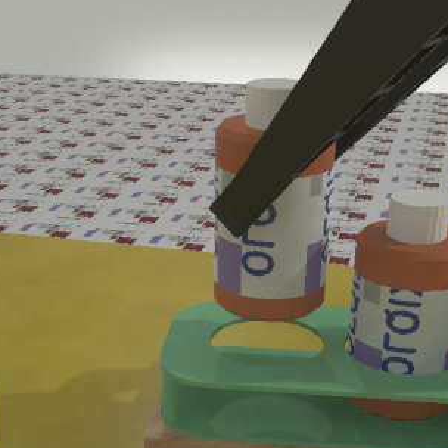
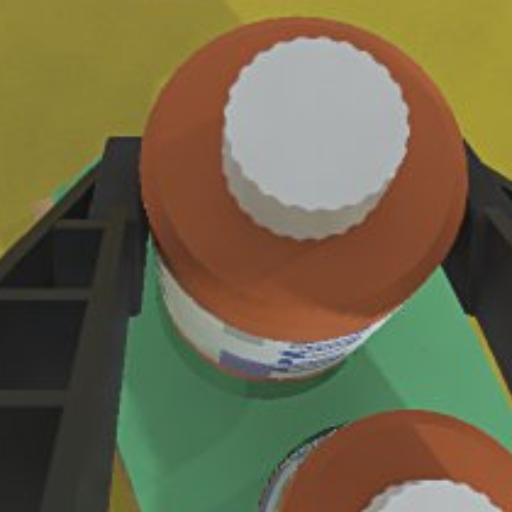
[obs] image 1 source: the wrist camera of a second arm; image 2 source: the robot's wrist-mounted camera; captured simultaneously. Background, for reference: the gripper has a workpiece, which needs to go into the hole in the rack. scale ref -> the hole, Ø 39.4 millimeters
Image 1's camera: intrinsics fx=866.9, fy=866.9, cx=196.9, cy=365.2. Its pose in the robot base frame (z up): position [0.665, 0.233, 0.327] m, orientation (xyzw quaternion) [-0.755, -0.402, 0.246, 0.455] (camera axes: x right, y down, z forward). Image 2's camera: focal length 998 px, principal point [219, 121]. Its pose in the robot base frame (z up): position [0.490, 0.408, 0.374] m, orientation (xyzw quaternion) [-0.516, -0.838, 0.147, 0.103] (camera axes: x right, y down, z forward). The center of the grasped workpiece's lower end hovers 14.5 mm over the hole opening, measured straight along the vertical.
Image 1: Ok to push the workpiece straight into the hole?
Yes. It's lined up and straight, so push it straight in.
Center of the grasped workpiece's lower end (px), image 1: [268, 301]
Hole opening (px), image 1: [267, 339]
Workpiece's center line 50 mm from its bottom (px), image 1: [274, 154]
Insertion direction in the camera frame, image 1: [0.00, 0.89, 0.46]
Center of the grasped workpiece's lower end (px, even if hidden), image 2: [271, 269]
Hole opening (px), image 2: [264, 287]
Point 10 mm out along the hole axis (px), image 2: [268, 275]
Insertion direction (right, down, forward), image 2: [-0.02, 0.35, 0.94]
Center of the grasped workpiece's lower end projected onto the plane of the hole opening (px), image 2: [265, 287]
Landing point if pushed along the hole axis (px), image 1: [267, 339]

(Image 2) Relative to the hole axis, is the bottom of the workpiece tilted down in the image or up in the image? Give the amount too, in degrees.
0°

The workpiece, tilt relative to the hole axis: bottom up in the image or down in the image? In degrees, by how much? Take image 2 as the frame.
0°
